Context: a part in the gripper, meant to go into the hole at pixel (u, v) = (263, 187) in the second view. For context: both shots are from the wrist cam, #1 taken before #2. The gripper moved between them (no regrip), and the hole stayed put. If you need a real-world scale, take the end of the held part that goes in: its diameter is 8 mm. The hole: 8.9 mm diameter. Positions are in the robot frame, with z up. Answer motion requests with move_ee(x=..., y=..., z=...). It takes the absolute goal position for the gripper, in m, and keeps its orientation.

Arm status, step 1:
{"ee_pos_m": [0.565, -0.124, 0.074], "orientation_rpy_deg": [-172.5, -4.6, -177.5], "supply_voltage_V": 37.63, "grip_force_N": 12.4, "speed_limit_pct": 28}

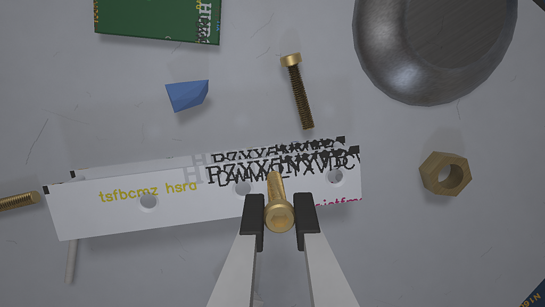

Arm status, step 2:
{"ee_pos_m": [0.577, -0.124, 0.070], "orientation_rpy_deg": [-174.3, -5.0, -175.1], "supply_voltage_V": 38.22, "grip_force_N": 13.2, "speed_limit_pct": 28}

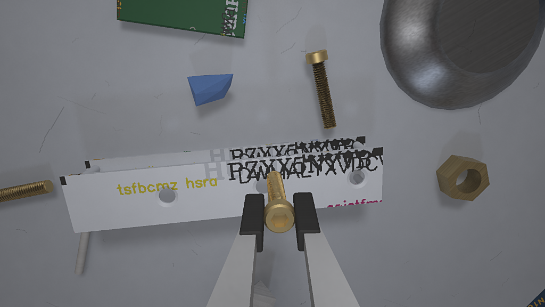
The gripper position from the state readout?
[0.577, -0.124, 0.070]

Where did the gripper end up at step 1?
[0.565, -0.124, 0.074]

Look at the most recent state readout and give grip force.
13.2 N

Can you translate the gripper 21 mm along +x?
move_ee(x=0.598, y=-0.124, z=0.070)
